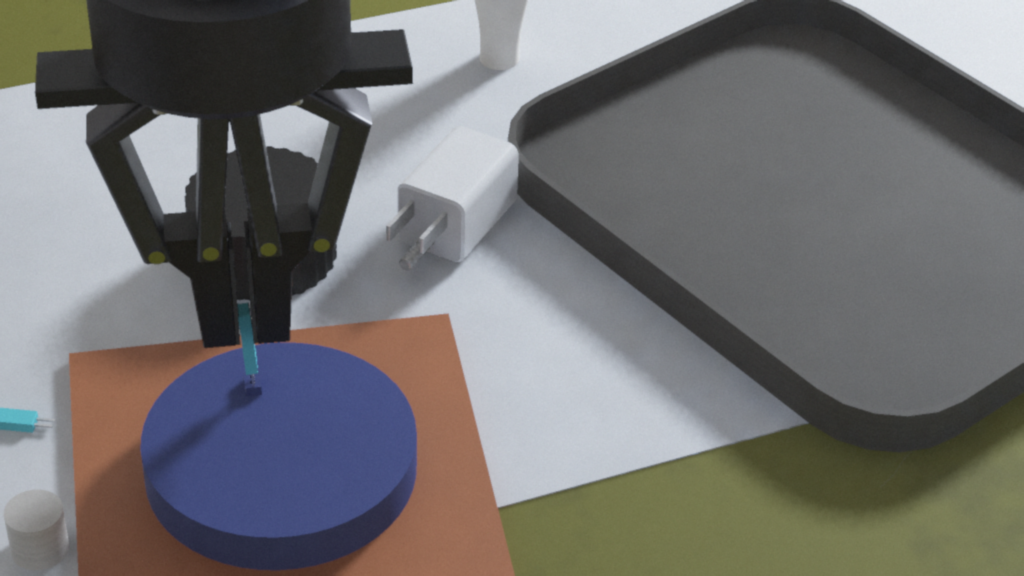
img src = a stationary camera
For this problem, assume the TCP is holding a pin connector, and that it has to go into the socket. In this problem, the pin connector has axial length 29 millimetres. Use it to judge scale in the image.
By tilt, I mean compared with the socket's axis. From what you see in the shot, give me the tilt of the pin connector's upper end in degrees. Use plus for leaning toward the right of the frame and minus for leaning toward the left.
-3°
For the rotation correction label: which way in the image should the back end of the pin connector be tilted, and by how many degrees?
Right, 3°
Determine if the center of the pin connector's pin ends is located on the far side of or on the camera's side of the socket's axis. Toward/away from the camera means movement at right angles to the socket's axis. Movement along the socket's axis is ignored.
camera's side
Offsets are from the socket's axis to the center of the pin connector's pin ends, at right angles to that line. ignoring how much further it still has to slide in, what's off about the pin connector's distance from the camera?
it's too close
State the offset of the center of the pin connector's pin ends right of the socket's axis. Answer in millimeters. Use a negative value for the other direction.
0.3
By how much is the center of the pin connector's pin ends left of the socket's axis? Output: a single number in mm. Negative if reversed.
-0.3
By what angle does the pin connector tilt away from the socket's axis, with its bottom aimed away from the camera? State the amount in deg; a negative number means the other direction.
-1
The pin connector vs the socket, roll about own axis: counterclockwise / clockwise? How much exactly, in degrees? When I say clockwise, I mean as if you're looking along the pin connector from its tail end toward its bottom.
Unclear from this view: probably between 16° clockwise and 16° counterclockwise. I'd look again from closer, or from another side.
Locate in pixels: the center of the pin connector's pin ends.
[253, 382]
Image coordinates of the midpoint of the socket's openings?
[252, 379]
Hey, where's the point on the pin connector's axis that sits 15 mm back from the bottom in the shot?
[248, 345]
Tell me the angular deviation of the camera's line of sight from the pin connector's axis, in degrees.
48
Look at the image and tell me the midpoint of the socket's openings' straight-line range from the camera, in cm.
62.8 cm
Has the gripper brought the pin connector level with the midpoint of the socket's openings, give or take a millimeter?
yes
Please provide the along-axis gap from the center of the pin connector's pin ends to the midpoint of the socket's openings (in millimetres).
0.2
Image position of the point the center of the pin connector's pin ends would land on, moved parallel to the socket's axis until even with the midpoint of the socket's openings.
[253, 382]
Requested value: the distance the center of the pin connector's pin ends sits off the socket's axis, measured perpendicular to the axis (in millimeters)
1.5
